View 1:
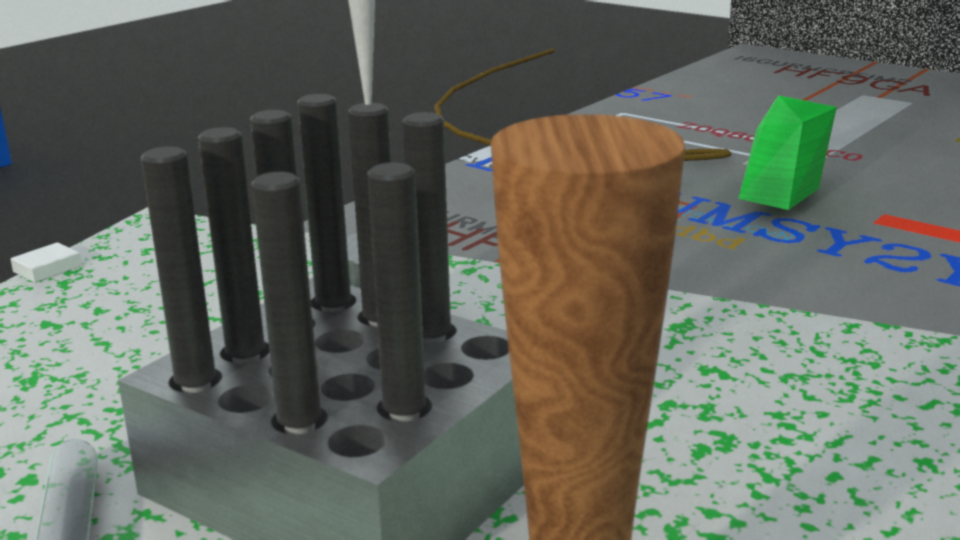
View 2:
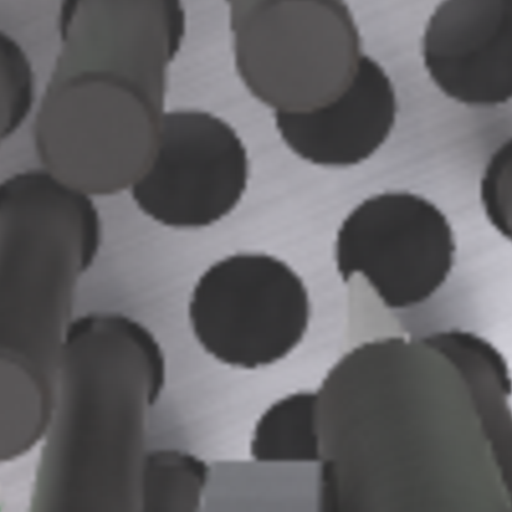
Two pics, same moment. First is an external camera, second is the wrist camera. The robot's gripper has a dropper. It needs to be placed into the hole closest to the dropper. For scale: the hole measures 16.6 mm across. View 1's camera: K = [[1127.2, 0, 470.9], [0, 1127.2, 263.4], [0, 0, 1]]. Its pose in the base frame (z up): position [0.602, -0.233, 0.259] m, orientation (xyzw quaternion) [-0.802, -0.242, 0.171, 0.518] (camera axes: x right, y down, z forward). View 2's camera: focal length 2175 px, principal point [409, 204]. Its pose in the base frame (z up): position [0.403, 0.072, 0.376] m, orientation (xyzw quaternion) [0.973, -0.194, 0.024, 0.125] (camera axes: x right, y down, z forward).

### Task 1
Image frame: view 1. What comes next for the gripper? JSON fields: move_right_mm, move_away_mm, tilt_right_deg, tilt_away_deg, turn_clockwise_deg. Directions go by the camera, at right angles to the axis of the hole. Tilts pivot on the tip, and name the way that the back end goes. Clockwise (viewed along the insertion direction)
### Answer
{"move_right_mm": 2.4, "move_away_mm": -2.1, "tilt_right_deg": 0, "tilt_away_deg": 0, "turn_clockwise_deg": 0}

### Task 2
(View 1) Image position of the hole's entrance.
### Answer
[391, 357]

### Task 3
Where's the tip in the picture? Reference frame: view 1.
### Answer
[368, 103]

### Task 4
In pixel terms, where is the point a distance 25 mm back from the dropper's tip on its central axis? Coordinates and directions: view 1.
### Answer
[362, 18]

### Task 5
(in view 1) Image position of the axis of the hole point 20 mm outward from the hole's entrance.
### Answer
[388, 301]

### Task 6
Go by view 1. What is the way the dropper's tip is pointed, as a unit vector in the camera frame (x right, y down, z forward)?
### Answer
[0.02, 0.91, 0.41]

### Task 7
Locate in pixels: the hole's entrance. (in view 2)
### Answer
[335, 107]

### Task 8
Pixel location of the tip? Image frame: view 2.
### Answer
[357, 280]

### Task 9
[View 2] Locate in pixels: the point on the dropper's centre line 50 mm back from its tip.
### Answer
[403, 455]

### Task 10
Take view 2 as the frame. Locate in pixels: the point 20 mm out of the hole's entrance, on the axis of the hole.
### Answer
[344, 137]

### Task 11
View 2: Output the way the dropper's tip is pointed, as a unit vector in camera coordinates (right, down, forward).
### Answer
[-0.09, -0.23, 0.97]

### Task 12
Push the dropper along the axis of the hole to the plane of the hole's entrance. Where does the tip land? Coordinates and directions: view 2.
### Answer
[313, 116]

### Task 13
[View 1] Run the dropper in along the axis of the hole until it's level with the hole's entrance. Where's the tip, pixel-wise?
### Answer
[384, 355]
